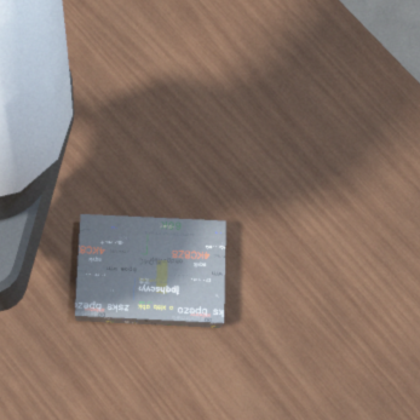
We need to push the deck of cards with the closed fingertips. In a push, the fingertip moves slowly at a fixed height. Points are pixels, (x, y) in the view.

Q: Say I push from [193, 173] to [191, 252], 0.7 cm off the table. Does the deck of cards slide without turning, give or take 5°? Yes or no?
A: No
